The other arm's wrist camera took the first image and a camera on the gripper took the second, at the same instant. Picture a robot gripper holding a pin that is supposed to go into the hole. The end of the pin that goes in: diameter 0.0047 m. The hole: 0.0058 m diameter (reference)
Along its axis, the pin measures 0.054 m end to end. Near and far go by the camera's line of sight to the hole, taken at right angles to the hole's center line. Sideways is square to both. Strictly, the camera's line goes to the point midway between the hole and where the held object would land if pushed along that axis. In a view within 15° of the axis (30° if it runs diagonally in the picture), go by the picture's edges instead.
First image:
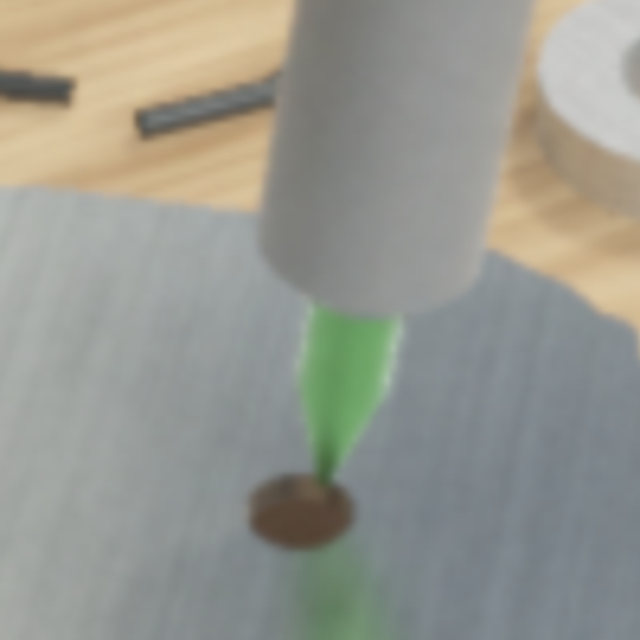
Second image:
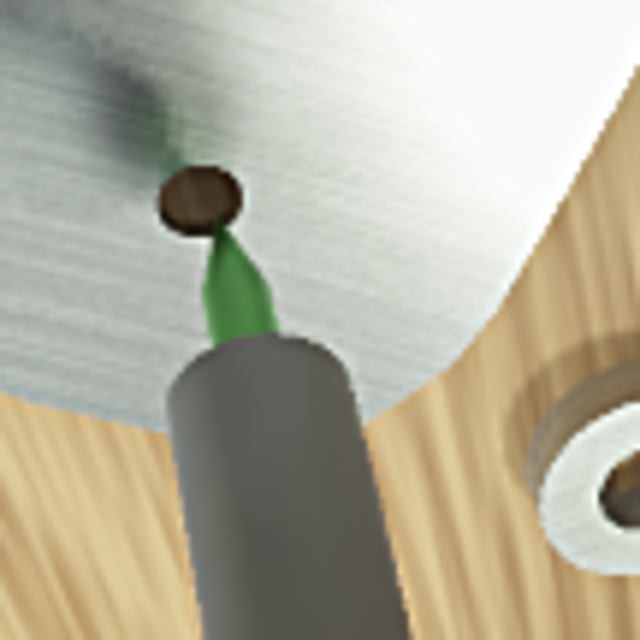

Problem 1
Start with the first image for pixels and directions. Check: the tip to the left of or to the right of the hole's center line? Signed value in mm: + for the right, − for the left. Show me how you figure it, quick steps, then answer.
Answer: Tip at x=322, y=481, hole at x=300, y=511
Gap along the axis ≈ 0.7 mm
Pushed straight in, it lands at x=322, y=492
Its miss has a component of 22.1 px to the right
Scale that way ≈ 19.25 px/mm
Offset = 22.1 / 19.25 = 1.1 mm
Answer: +1.1

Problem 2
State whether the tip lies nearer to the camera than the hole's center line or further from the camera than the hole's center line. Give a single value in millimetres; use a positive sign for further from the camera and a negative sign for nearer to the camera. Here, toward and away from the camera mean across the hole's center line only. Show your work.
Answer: The first image: tip at x=322, y=481, hole at x=300, y=511
The second image: tip at x=219, y=224, hole at x=200, y=201
Let g be the gap along the axis, d the offset away from the first image's camera, and s the offset to the right in the first image
s ≈ 1.1 mm
In the first image it looks 1.5 mm out along the axis: 0.73 g + 0.68 d = 1.5
In the second image it looks 0.7 mm across the axis (right is positive): 0.88 d - 0.47 s = 0.7
Solving: g = 0.8 mm, d = 1.4 mm
Answer: +1.4

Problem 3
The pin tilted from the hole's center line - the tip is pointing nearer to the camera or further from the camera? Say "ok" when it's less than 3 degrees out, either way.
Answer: ok

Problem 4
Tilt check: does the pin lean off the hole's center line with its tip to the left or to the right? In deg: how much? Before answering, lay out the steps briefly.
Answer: Tip at x=322, y=481
20 mm back along its center line: x=379, y=182
If it were straight, that would be at x=329, y=179
The difference has a component of 50.4 px to the right
At about 20.17 px/mm, that's 50.4 / 20.17 = 2.5 mm
Its rear end leans asin(2.5 / 20) = 7° that way, so its tip points to the left
Answer: Left, 7 degrees
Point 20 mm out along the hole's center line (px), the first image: x=305, y=209
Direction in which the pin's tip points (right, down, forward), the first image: [-0.17, 0.84, 0.52]
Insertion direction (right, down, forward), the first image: [-0.04, 0.85, 0.52]
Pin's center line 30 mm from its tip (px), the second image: x=295, y=575
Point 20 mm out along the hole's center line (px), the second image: x=259, y=389
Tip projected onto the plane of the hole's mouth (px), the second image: x=217, y=218
